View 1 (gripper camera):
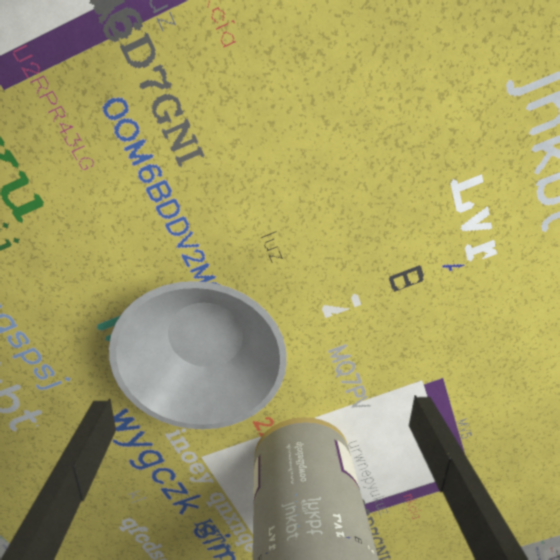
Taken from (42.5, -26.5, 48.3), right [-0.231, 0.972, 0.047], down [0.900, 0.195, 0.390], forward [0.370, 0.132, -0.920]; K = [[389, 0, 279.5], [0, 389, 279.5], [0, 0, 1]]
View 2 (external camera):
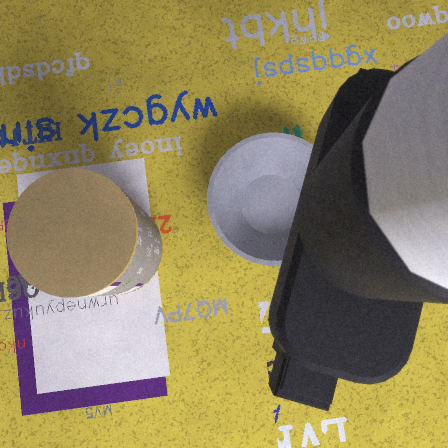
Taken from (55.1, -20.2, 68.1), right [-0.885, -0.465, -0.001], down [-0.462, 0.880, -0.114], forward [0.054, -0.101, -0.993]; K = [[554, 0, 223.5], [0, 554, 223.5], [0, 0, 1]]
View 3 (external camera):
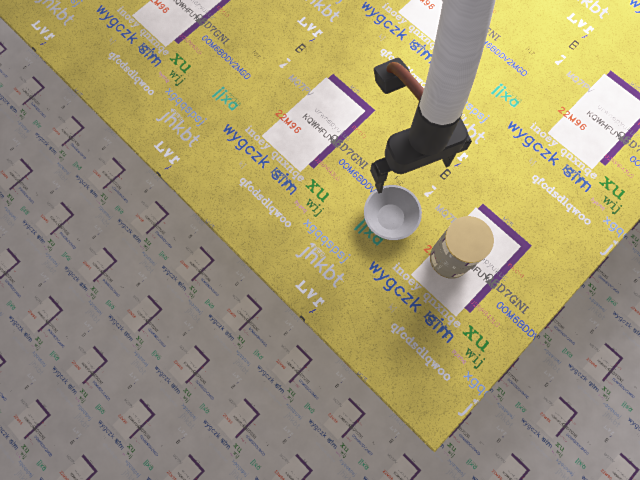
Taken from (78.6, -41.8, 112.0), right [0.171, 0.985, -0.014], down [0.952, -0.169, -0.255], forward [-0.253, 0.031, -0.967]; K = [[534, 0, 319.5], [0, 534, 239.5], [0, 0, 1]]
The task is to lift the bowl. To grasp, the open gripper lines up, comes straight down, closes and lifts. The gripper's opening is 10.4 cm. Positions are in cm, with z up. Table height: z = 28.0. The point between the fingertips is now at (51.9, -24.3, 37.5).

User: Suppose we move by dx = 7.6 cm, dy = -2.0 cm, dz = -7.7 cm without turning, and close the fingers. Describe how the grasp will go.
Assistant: It slips out as the fingers close.

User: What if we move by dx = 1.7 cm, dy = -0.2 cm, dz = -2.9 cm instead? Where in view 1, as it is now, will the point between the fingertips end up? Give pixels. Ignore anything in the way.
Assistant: (250, 395)

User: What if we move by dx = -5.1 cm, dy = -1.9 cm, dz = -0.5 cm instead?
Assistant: (241, 264)

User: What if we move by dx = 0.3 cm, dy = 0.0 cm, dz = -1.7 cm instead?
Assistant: (263, 388)
